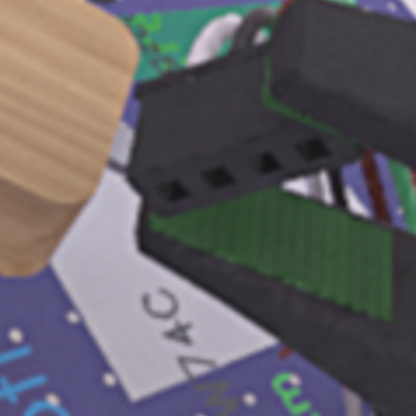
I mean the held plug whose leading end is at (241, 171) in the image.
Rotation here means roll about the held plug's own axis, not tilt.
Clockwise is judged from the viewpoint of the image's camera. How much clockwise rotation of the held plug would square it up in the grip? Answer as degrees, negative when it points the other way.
-31
